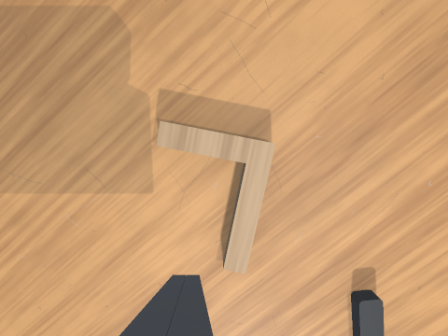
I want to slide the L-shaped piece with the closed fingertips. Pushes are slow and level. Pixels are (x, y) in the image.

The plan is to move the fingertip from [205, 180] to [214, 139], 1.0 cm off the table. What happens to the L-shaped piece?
It slides, and turns clockwise by about 10° (seen from above).
